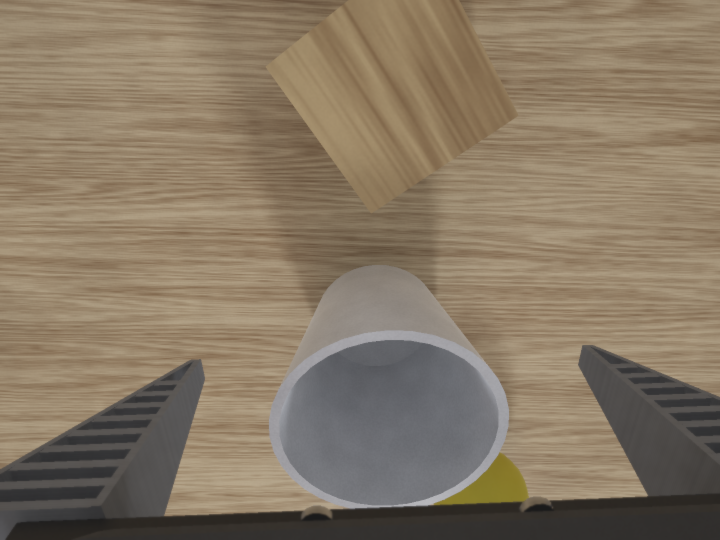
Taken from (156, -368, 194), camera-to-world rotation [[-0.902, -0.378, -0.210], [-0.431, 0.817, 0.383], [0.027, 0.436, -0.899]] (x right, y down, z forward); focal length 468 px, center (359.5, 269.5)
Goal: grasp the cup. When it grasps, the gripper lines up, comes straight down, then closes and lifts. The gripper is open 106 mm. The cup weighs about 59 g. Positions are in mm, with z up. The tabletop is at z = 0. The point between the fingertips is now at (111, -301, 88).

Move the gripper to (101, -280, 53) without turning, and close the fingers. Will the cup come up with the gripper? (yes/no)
yes
